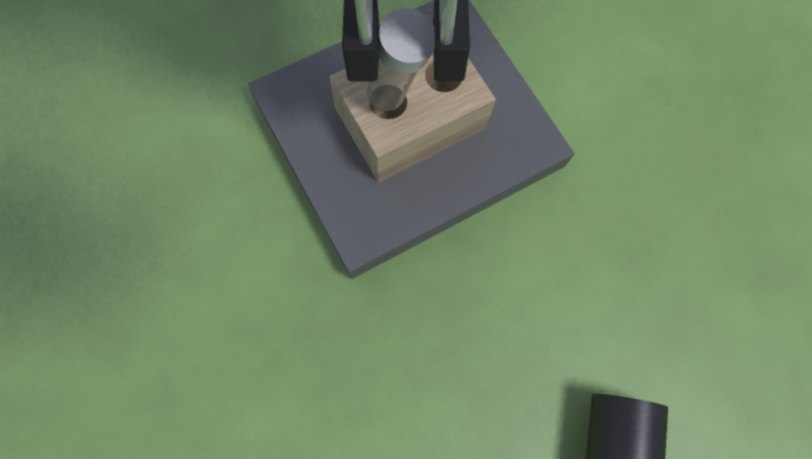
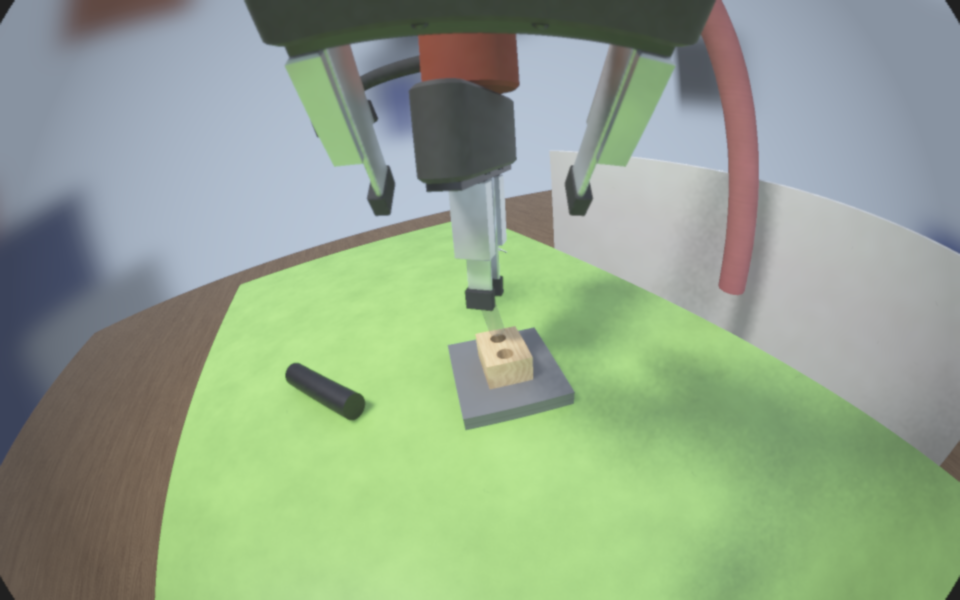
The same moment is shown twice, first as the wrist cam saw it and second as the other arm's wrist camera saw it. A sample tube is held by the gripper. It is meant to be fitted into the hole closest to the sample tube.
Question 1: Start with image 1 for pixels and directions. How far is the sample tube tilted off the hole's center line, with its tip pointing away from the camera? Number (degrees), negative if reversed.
9
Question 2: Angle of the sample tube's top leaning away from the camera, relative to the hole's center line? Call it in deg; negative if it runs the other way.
-9
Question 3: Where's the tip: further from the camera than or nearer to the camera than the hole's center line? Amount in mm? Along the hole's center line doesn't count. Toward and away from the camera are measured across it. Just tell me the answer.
nearer, 0.4 mm
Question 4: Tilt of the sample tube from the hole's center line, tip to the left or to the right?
left
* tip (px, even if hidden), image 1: (385, 93)
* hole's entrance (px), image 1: (388, 101)
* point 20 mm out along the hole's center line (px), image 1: (388, 73)
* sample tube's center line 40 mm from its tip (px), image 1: (404, 44)
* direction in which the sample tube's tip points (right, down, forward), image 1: [-0.18, 0.14, 0.97]
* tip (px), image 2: (497, 331)
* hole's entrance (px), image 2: (498, 338)
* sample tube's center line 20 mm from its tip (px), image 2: (491, 314)
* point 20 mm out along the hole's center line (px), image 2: (496, 319)
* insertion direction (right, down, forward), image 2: [0.11, 0.88, 0.47]
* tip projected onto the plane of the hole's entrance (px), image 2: (498, 337)
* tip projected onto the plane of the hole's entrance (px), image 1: (385, 102)
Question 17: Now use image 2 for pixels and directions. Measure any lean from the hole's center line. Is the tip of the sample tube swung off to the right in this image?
Yes.
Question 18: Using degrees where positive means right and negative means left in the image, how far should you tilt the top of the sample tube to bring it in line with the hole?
11°
